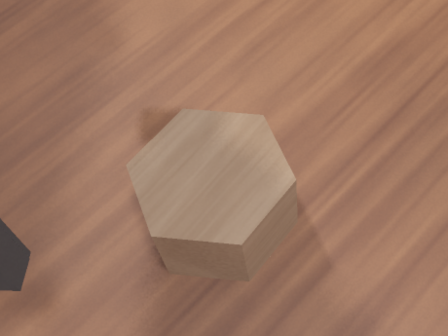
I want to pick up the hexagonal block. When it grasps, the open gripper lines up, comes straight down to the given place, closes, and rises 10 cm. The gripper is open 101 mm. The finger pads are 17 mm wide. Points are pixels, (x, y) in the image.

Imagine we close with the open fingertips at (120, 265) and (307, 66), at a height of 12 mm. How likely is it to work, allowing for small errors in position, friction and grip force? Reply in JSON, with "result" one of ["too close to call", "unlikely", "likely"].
{"result": "too close to call"}
